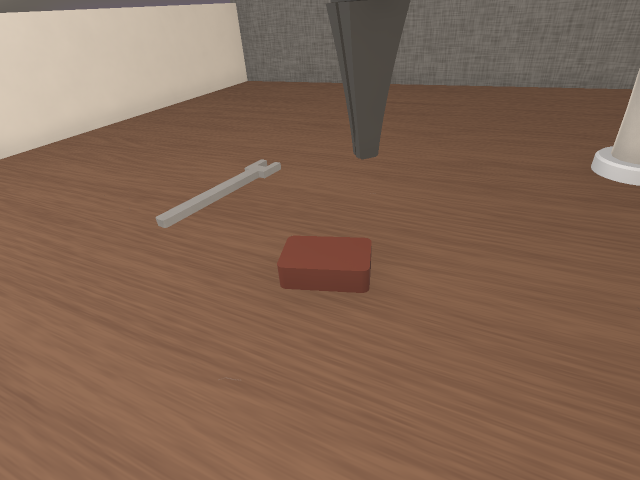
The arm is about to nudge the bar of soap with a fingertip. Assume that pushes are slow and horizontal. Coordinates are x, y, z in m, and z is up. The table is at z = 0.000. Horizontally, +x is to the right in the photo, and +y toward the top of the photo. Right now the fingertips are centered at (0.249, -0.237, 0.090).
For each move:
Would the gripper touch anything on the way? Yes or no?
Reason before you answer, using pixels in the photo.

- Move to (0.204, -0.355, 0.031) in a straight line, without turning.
Path of the gripper's tip: (365, 156) to (319, 300)
Height above the table: 0.090 m to 0.031 m
Nothing is in the way.
Answer: No
